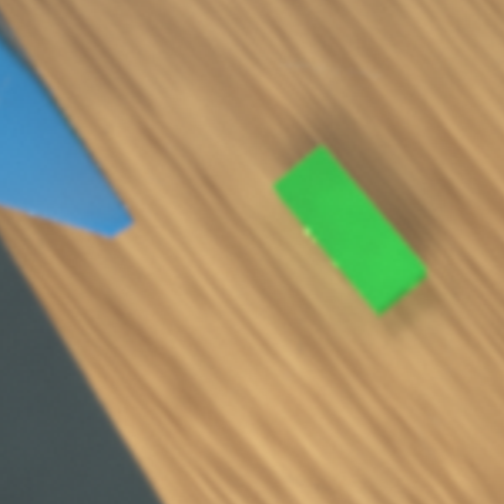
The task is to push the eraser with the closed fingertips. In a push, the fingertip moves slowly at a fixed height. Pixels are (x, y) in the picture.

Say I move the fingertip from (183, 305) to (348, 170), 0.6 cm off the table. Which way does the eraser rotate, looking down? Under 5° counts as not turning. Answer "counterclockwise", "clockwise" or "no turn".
clockwise

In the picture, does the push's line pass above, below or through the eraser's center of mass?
Above it

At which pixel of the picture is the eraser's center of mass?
(350, 232)

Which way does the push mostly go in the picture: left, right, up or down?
right
